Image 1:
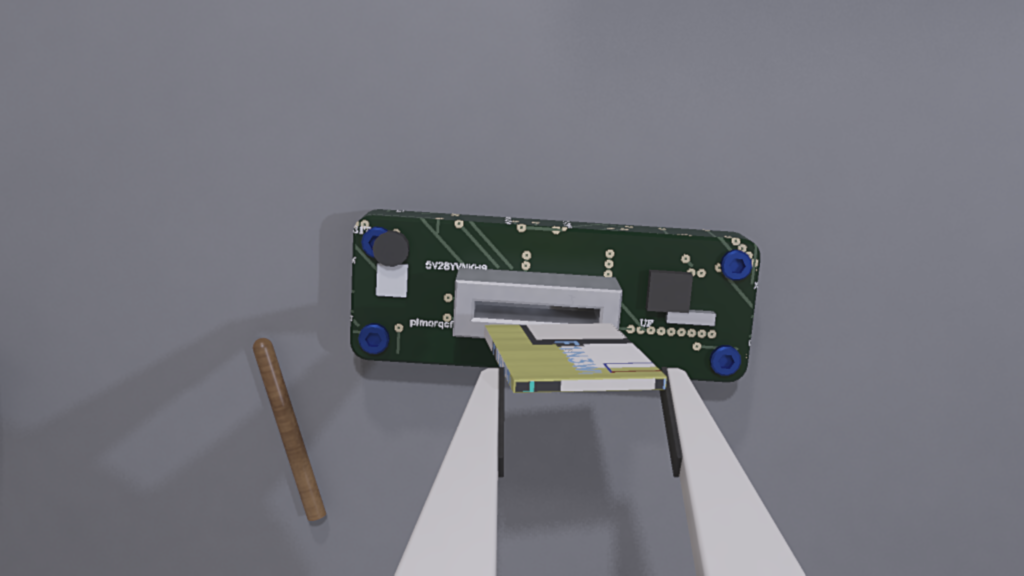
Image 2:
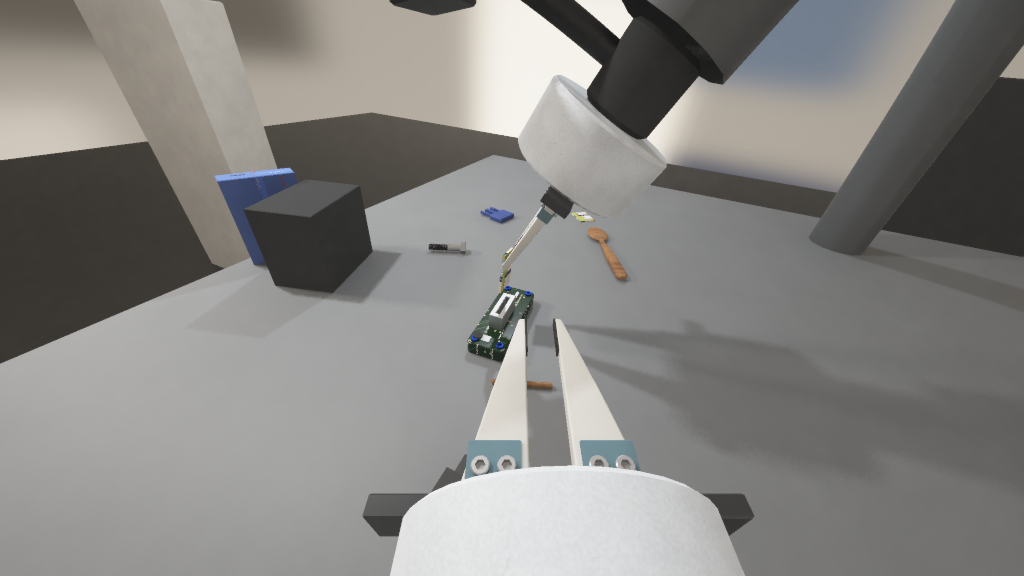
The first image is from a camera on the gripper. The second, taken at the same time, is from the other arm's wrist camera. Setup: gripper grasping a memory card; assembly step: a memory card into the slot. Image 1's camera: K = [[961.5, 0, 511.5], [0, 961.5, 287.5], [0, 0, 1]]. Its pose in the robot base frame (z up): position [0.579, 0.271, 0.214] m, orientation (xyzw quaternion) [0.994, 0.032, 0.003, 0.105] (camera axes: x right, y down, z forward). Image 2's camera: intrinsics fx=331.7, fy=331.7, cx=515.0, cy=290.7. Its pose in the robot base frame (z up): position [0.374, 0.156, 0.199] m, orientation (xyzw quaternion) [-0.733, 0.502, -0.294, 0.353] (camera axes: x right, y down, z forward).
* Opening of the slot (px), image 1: [537, 313]
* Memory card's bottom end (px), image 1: [548, 329]
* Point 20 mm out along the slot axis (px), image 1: [539, 339]
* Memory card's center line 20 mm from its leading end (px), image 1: [573, 361]
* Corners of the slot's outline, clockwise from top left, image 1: [474, 301], [600, 309], [599, 326], [473, 318]
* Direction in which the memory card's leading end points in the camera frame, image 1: [-0.17, -0.23, 0.96]
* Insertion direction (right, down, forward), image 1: [0.00, -0.21, 0.98]
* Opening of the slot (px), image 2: [503, 304]
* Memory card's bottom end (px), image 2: [503, 287]
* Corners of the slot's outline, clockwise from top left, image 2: [506, 296], [510, 297], [499, 313], [495, 312]
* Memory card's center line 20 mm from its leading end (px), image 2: [506, 265]
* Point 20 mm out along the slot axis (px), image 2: [504, 285]
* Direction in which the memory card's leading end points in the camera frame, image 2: [-0.14, 0.89, 0.44]
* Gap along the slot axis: 16.5 mm
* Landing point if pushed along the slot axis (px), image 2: [502, 303]
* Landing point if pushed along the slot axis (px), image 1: [545, 308]
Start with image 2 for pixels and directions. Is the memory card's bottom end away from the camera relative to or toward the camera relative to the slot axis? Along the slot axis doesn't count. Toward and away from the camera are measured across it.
Away
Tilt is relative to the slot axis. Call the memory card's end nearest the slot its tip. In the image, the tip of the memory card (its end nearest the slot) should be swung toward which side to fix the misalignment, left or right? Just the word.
right
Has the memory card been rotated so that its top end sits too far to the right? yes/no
yes
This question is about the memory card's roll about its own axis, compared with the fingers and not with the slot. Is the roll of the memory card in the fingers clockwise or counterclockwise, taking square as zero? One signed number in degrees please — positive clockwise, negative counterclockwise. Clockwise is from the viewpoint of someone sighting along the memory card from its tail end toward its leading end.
+2
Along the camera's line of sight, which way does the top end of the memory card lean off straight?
Away from the camera
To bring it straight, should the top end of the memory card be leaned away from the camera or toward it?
Lean it 9 degrees toward the camera.
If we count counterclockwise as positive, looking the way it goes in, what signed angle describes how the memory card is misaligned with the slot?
2°
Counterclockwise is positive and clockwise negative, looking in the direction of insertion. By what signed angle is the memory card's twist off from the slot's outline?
+2°
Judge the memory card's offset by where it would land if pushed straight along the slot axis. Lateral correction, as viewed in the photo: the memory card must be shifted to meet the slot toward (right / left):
Right
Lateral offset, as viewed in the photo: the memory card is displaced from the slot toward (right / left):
Left
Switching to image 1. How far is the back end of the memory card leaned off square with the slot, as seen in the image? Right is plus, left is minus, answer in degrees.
10°
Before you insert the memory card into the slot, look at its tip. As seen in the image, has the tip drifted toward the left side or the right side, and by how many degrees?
The left side, 10 degrees
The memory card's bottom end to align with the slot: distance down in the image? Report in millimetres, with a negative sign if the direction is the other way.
+1.1
